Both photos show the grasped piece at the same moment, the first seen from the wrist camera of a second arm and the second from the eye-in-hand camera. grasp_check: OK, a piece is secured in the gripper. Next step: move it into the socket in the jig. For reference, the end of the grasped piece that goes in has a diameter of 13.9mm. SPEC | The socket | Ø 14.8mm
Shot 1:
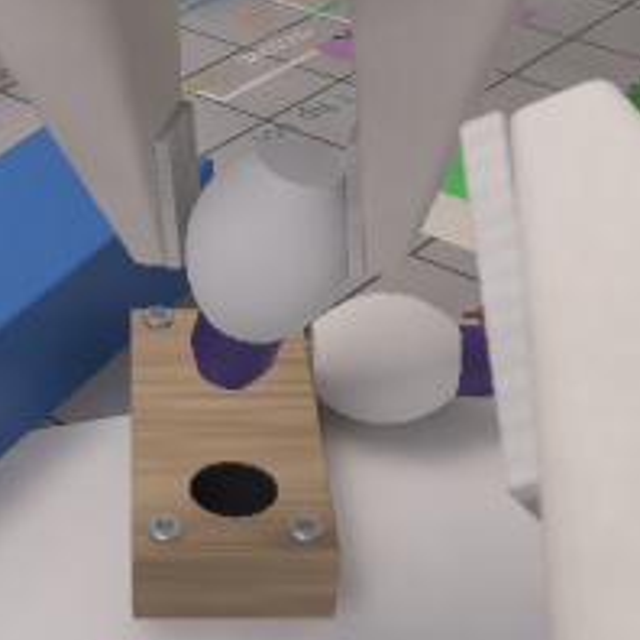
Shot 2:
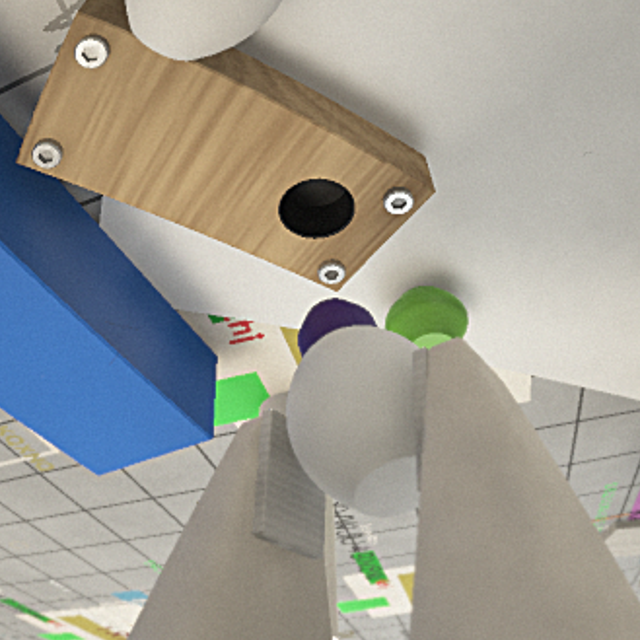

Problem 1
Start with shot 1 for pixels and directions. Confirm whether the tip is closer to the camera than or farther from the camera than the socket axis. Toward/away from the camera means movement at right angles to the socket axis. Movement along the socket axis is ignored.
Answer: Closer
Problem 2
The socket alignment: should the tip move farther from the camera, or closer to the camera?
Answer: Farther
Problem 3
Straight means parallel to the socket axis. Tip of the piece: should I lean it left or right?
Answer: Right.
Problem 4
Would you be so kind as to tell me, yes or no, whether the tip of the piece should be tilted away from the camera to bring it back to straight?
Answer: No
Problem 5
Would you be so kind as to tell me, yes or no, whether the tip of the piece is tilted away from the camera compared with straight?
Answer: Yes
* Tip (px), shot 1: [224, 371]
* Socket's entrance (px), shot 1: [233, 488]
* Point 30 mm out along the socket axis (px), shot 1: [241, 341]
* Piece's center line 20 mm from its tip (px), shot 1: [261, 268]
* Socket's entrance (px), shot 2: [316, 209]
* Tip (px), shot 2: [330, 319]
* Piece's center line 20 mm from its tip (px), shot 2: [361, 395]
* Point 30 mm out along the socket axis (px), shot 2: [323, 316]
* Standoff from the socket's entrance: 26.7 mm
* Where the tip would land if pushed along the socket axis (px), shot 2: [323, 225]
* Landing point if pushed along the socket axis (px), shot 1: [218, 501]
